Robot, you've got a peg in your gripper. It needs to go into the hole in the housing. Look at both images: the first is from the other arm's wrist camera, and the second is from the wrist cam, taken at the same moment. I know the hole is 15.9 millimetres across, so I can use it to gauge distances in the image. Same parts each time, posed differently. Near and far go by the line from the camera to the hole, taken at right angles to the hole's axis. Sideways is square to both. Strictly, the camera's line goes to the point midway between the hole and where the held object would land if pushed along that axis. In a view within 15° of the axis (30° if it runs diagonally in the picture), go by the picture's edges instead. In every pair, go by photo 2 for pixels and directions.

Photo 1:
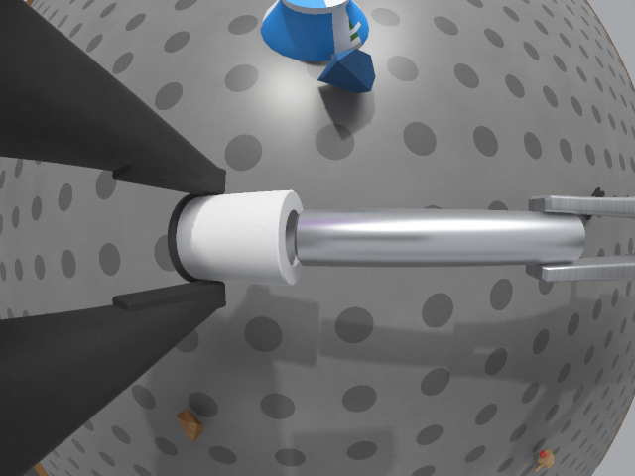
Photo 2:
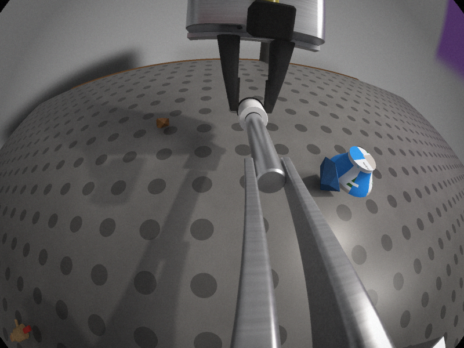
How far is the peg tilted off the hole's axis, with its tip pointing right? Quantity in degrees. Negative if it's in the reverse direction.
0

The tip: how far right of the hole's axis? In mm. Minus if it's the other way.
0.0

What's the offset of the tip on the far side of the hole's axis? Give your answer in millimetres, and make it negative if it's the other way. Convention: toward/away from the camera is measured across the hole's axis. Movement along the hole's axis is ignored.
0.0

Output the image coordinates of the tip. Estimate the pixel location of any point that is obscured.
(253, 120)

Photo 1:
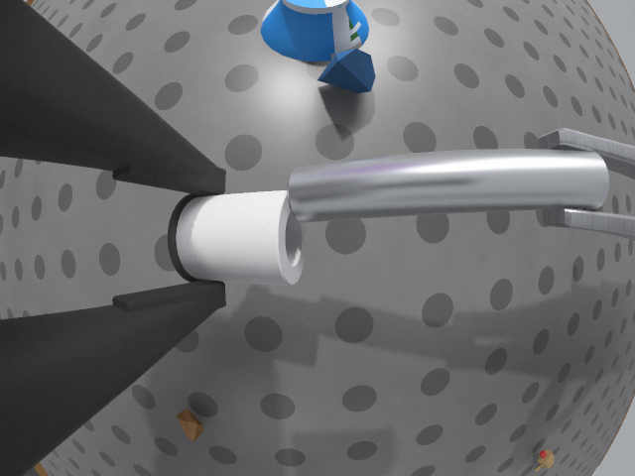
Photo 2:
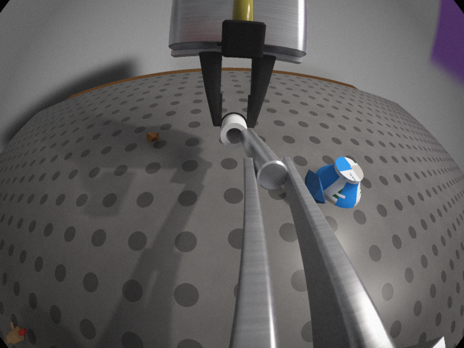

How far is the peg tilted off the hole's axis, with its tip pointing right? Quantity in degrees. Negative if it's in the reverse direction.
-4

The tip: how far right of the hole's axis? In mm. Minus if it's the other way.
11.8

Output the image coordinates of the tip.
(247, 136)

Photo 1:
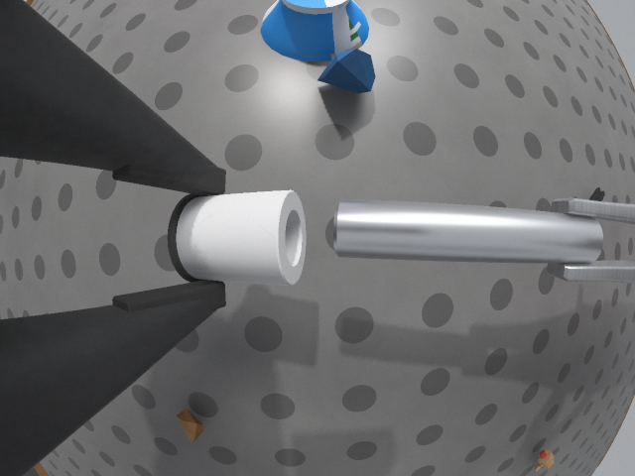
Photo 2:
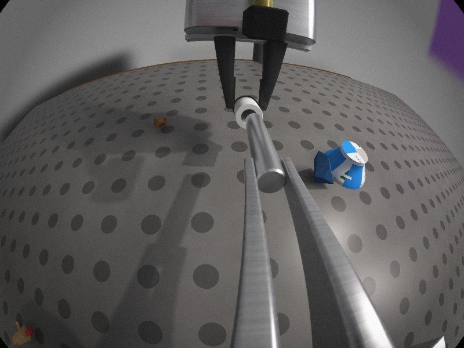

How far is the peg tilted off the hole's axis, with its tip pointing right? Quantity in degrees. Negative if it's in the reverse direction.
2

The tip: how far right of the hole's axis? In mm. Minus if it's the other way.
2.5

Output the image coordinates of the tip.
(253, 120)
